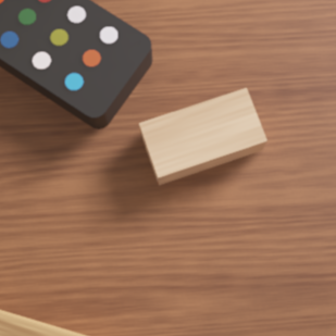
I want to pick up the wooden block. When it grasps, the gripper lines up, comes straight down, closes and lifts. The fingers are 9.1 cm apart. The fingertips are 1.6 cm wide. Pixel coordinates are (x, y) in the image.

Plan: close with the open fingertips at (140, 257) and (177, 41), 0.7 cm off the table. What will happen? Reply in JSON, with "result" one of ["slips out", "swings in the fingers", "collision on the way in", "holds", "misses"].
{"result": "holds"}
